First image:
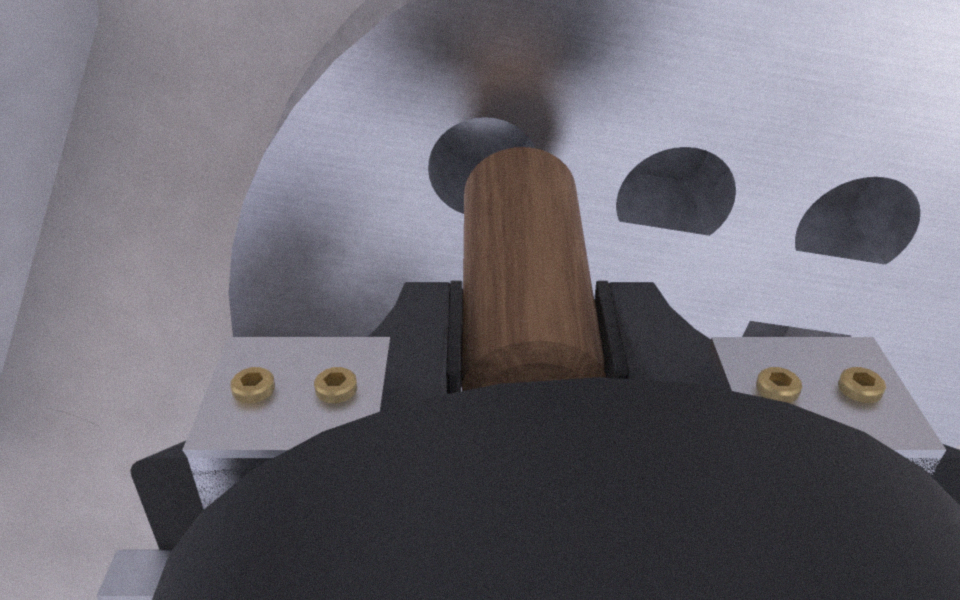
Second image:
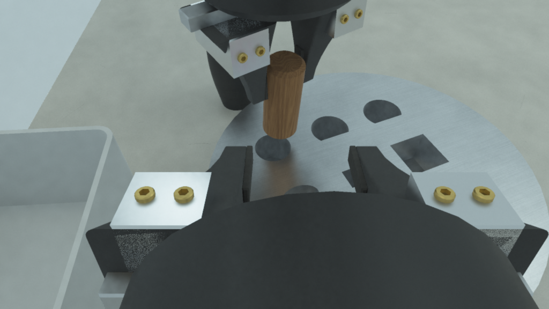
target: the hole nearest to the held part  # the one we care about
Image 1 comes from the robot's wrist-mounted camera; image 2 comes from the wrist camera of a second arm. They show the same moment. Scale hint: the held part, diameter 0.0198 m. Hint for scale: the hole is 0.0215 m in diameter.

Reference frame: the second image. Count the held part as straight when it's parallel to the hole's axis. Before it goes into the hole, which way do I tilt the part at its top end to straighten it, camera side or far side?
Far side
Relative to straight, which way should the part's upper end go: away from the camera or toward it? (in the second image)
Its upper end should go away from the camera.
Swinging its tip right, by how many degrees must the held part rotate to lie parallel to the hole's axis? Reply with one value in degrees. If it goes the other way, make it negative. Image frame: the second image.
3.1
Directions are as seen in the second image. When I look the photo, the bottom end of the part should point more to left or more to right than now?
right
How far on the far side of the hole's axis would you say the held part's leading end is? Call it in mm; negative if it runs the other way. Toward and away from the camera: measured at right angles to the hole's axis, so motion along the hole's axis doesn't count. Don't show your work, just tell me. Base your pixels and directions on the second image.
5
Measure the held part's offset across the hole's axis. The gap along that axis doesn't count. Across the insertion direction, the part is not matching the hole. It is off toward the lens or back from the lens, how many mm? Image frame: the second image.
Back from the lens, 5 mm.
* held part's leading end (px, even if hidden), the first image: (519, 188)
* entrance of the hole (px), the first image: (484, 169)
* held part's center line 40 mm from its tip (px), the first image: (531, 353)
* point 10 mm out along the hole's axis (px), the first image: (484, 196)
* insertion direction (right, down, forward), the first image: [0.00, -0.62, 0.79]
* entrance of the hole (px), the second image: (272, 147)
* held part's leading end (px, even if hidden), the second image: (279, 128)
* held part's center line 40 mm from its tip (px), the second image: (284, 75)
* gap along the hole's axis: 11 mm
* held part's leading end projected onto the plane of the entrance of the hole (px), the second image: (279, 140)
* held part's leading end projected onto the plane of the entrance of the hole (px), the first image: (517, 159)
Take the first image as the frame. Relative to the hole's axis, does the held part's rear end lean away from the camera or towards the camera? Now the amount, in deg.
away, 5.4°
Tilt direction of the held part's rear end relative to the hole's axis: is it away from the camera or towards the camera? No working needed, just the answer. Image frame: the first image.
away
